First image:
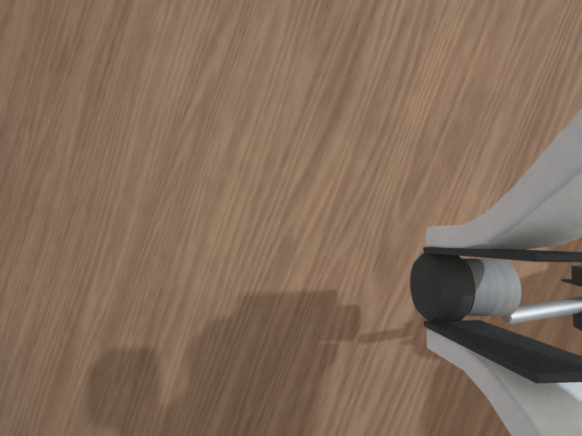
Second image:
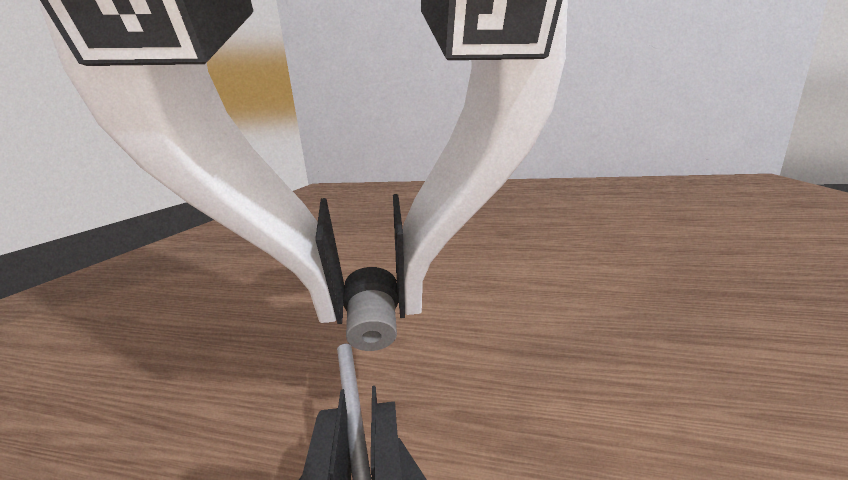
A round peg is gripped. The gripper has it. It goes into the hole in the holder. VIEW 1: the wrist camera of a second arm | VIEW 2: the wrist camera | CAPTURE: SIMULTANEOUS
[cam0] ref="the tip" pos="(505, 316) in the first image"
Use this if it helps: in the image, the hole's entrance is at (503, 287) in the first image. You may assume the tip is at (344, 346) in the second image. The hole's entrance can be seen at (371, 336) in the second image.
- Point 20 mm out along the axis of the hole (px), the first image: (572, 288)
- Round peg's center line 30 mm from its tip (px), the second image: (358, 450)
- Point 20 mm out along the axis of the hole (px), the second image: (372, 398)
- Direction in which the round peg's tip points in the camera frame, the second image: [-0.28, -0.65, 0.71]
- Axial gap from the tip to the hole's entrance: 1.5 mm
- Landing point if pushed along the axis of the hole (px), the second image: (344, 342)
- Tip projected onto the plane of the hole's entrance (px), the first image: (500, 316)

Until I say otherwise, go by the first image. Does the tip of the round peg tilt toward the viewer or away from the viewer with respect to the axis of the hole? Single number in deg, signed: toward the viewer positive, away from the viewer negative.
2

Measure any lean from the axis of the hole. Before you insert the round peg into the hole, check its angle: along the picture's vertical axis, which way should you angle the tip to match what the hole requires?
Up

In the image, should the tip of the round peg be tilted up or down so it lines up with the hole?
up

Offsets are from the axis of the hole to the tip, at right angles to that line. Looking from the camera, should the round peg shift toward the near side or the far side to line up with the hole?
Near side

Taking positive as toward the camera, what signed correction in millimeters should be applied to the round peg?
+3.1 mm

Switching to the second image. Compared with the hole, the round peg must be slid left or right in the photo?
Right
